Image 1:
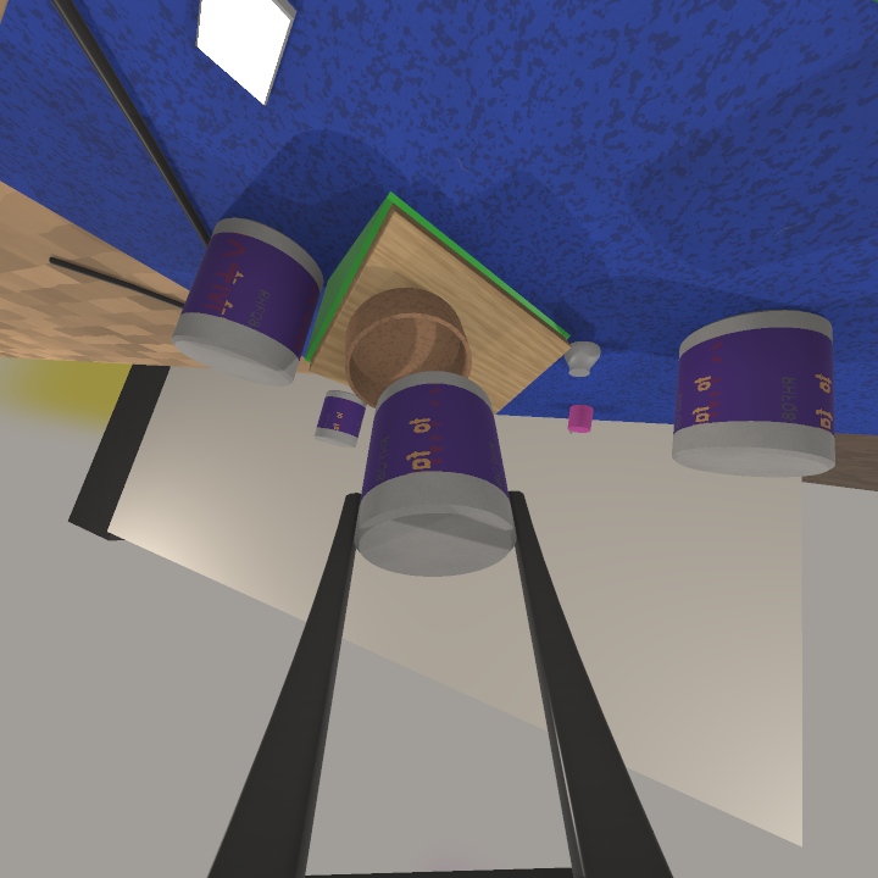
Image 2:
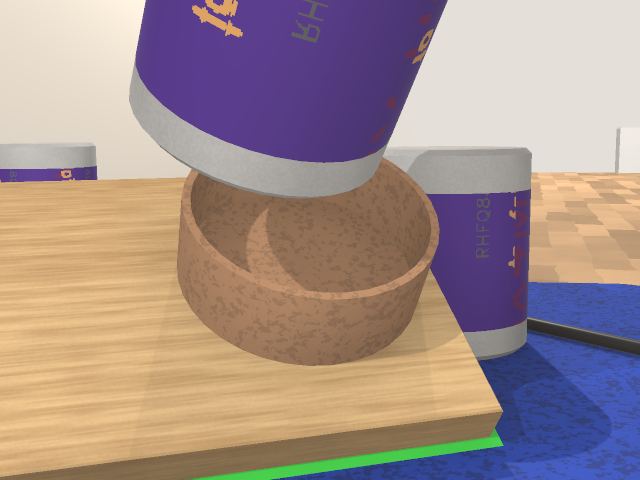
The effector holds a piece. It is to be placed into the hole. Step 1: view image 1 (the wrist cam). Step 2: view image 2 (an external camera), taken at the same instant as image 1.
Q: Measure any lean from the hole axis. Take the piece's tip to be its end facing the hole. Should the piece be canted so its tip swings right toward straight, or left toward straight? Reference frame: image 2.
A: Right
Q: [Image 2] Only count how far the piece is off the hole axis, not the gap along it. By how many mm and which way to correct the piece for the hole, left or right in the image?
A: 17 mm right
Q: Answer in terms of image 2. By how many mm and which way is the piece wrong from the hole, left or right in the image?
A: 17 mm left
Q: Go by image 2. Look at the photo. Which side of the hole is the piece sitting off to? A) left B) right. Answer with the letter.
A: A
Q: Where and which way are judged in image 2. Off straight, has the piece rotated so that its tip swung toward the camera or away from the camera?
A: Toward the camera
